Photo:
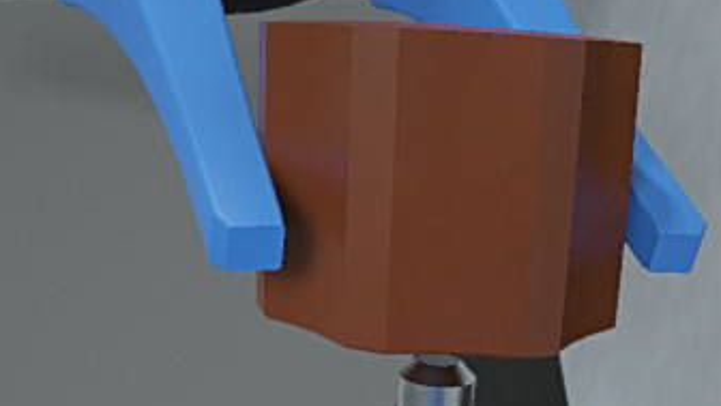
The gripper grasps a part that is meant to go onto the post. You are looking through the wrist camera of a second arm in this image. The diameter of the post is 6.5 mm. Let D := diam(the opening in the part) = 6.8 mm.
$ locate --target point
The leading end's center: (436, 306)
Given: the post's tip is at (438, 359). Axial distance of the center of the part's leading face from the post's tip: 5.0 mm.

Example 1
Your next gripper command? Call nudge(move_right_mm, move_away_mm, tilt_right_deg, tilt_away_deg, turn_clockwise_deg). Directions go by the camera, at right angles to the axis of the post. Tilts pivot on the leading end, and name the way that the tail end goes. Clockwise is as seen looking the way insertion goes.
nudge(0.5, 1.8, 1, 1, 0)
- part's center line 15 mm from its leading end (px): (446, 122)
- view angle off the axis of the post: 73 degrees
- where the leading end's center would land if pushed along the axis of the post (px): (432, 365)
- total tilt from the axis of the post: 1 degree
